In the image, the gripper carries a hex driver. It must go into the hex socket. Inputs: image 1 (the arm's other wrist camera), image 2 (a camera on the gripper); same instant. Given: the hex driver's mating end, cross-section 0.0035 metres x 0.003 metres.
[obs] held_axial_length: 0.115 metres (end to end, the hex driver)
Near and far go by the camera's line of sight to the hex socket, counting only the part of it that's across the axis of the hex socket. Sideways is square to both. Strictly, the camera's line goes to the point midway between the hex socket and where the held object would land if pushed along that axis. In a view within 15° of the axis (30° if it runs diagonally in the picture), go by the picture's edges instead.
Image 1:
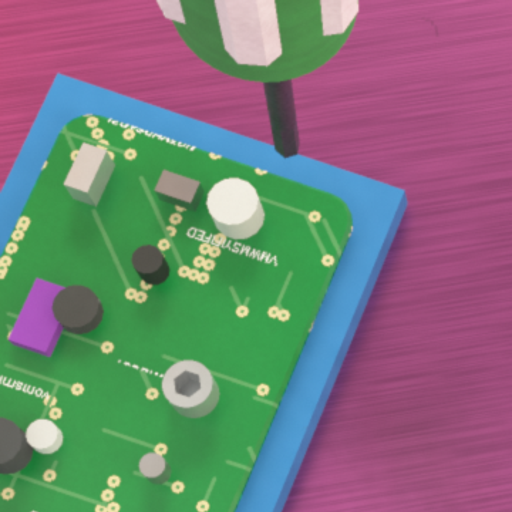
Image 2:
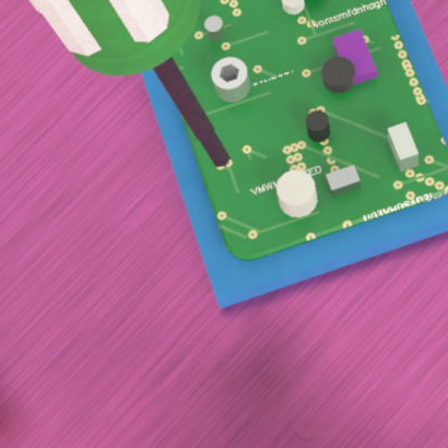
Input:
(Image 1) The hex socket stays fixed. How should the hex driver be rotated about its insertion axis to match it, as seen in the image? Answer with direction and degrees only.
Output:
counterclockwise 19 degrees
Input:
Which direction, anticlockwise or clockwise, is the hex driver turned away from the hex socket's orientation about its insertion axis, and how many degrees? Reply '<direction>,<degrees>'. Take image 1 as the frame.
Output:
clockwise,19
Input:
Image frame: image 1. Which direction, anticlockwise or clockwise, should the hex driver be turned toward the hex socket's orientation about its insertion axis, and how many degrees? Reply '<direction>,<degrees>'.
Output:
anticlockwise,19
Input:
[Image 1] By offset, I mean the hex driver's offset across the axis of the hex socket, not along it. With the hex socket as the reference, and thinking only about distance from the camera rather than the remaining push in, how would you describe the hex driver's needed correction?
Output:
Closer to the camera
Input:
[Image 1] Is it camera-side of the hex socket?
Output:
No.
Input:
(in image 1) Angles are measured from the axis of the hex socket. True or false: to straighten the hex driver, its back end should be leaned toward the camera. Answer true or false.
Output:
false
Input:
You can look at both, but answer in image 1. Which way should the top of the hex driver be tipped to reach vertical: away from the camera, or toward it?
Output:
away
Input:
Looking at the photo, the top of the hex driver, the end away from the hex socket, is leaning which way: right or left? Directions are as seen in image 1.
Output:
right
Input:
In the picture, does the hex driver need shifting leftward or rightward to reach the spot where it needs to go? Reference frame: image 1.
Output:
It needs shifting leftward.
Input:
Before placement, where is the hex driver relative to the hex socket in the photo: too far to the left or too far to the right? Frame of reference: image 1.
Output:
It's too far to the right.
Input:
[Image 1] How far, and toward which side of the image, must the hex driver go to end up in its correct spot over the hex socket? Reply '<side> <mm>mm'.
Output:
left 26.9mm
